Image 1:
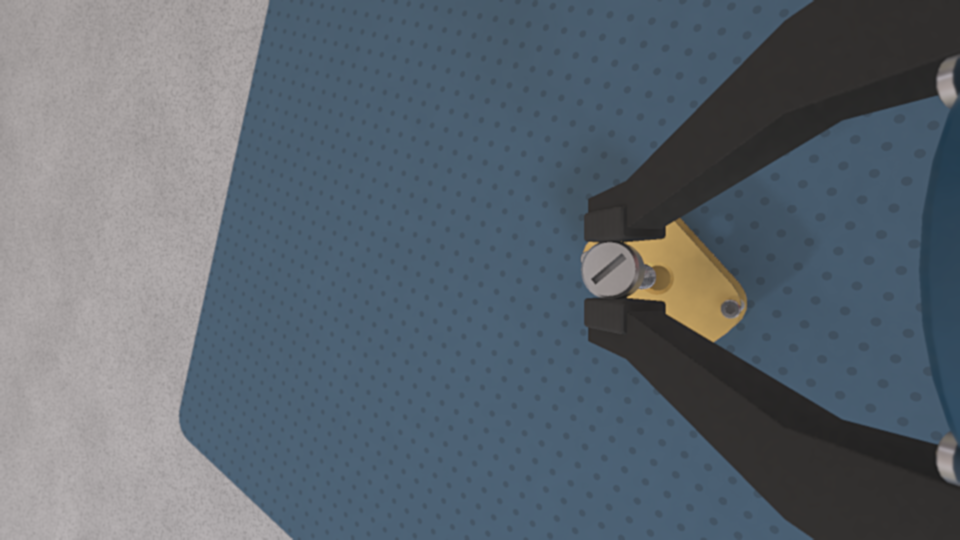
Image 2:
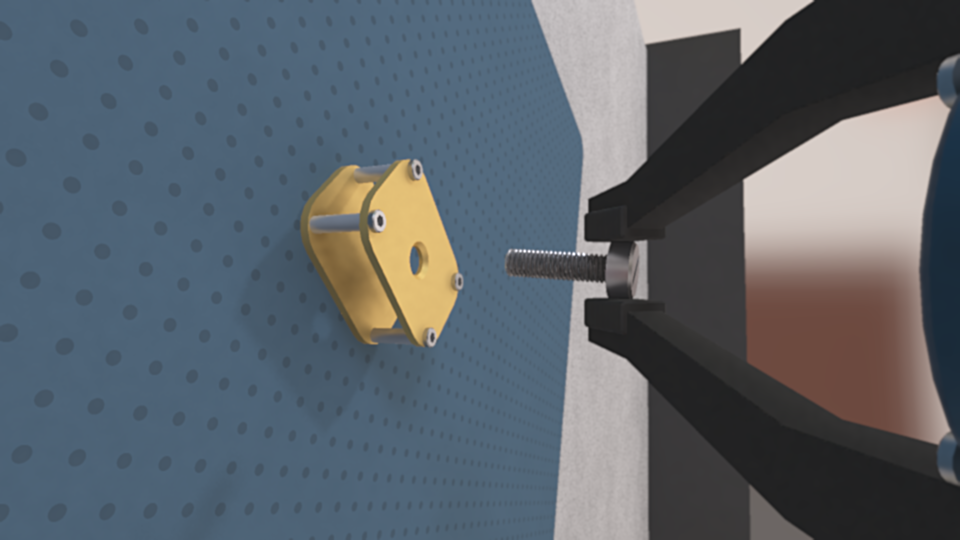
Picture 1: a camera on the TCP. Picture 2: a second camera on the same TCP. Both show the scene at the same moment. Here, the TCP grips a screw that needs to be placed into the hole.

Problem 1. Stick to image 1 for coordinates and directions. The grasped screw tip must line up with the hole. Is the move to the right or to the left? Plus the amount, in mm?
Left, 3.3 mm

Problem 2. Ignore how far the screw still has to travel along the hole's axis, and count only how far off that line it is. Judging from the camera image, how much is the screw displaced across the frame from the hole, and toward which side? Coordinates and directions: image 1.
3.3 mm toward the right

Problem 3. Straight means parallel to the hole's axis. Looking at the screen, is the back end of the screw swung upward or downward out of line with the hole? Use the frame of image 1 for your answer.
upward

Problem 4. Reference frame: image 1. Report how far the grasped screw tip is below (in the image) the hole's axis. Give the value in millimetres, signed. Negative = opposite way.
-1.3

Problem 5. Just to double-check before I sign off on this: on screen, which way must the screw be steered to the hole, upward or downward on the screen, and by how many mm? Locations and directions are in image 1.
Downward, 1.3 mm

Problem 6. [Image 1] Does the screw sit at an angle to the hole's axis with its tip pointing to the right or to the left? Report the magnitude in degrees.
0°
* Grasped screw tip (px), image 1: (643, 276)
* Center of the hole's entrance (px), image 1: (656, 278)
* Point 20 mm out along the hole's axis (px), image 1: (642, 279)
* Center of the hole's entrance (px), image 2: (419, 260)
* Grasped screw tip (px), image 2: (509, 262)
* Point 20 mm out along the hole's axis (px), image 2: (478, 259)
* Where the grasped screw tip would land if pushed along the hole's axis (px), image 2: (414, 264)
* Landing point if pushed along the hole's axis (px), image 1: (665, 274)

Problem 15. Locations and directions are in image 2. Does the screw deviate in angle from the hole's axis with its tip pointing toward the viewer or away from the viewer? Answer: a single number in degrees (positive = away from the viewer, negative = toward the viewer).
0
